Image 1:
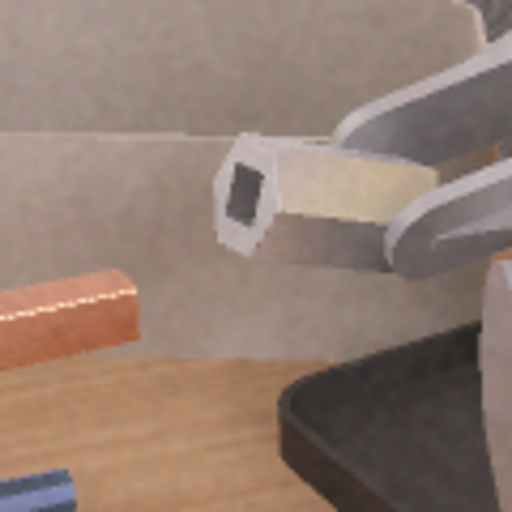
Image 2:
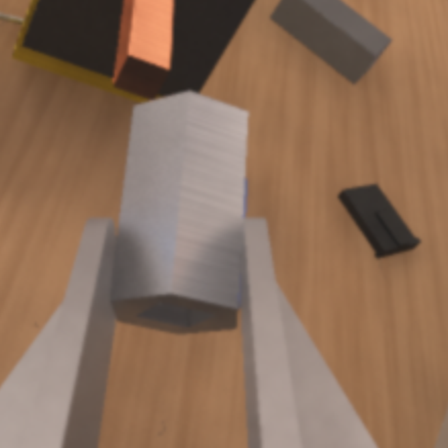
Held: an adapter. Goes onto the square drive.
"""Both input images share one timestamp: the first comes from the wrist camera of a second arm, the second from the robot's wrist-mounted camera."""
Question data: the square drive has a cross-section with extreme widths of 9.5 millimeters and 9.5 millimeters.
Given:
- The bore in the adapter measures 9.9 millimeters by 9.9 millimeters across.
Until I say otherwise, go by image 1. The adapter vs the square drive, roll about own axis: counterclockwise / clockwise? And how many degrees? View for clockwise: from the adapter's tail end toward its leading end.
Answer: clockwise, 5°

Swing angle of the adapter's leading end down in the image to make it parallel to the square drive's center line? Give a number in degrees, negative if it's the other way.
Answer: 15

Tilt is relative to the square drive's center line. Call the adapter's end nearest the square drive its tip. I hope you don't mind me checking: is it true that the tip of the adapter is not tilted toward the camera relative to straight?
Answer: No

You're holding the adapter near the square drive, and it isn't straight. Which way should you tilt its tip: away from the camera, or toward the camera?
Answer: away

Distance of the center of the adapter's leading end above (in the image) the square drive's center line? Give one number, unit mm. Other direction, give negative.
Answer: 14.2

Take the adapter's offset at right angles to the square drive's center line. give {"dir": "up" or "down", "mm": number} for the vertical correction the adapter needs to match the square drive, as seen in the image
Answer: {"dir": "down", "mm": 14.2}

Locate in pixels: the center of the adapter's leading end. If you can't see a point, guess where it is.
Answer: (244, 195)

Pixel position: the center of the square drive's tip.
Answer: (128, 303)

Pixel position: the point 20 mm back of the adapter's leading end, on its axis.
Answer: (337, 206)

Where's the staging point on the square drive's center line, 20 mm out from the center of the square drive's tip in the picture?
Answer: (239, 280)

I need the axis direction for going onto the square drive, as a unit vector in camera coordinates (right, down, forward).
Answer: [-0.90, 0.16, -0.40]

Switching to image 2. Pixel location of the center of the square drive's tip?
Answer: (141, 78)

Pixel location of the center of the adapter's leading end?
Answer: (192, 124)

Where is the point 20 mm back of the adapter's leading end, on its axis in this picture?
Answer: (183, 226)

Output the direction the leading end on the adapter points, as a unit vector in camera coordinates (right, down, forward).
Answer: [0.07, -0.89, 0.45]

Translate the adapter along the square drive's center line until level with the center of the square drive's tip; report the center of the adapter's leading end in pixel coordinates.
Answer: (193, 44)

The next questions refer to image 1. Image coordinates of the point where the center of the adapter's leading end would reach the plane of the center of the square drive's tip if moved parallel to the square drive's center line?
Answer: (111, 219)
